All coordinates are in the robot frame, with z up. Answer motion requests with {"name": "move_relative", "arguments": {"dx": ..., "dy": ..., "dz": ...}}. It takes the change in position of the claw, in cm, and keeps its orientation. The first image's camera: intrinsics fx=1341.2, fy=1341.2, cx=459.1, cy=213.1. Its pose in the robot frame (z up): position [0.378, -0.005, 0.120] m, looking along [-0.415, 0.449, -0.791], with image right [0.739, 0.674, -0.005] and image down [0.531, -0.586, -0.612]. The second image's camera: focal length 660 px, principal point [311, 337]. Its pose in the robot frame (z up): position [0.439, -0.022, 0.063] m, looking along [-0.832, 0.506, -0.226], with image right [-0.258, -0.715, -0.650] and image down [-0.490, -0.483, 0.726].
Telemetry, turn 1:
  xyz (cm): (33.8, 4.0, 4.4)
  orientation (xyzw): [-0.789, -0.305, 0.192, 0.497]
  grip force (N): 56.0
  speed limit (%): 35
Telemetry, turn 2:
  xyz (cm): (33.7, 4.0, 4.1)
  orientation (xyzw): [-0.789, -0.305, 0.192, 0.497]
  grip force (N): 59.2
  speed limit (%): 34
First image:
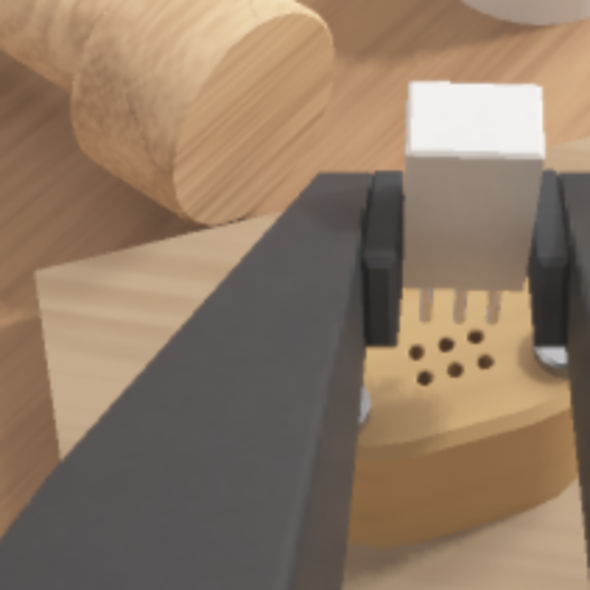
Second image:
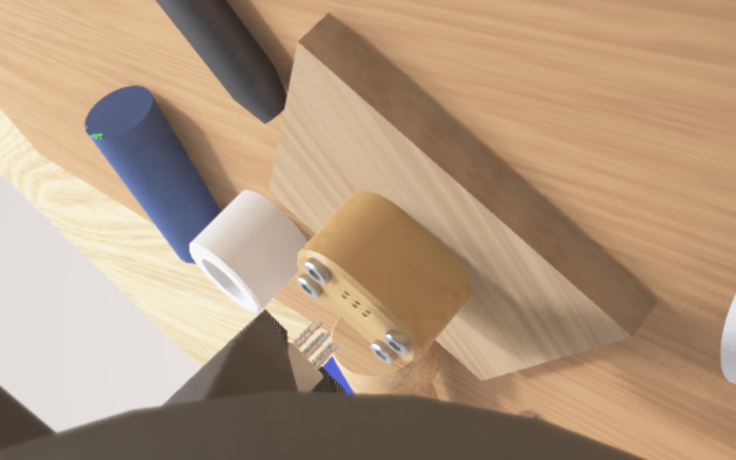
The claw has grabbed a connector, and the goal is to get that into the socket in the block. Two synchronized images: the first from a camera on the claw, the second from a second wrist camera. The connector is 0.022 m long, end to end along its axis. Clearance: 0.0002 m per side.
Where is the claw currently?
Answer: (33.7, 4.0, 4.1)

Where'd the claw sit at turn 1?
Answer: (33.8, 4.0, 4.4)

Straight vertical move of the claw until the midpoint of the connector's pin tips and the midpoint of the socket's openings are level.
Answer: {"name": "move_relative", "arguments": {"dx": 0.0, "dy": 0.0, "dz": -0.8}}
